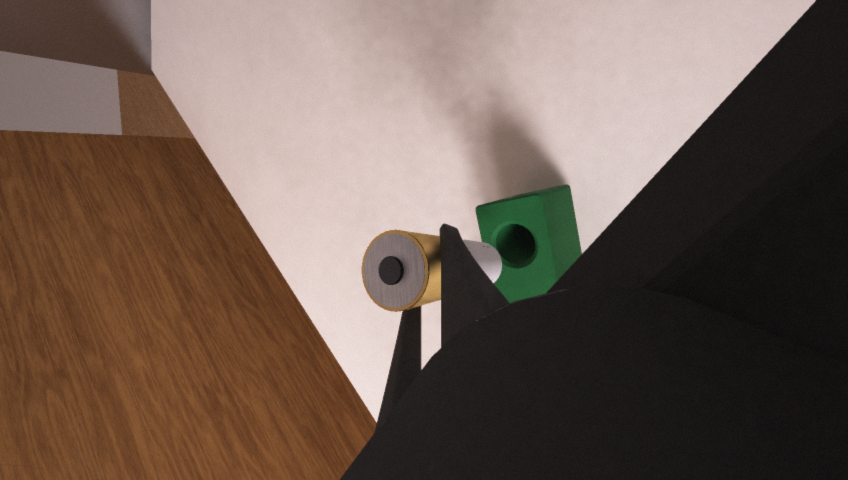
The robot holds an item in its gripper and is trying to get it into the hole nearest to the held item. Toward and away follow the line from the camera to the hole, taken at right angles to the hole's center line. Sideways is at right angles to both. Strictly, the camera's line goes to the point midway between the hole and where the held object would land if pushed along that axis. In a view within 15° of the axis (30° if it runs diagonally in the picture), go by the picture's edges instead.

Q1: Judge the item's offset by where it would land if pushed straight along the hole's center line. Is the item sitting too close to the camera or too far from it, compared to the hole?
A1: Too far

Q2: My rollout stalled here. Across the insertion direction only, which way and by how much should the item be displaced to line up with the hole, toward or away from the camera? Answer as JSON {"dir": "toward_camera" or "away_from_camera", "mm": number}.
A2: {"dir": "toward_camera", "mm": 6.1}

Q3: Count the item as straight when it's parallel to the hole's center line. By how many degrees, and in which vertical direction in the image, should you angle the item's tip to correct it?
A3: 8° up

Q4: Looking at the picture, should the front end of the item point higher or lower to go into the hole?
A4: higher

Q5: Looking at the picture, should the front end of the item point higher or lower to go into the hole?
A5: higher

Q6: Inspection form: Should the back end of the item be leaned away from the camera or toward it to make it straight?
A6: The back end should be leaned 16° away from the camera.

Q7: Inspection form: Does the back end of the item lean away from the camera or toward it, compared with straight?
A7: The back end leans 16° toward the camera.
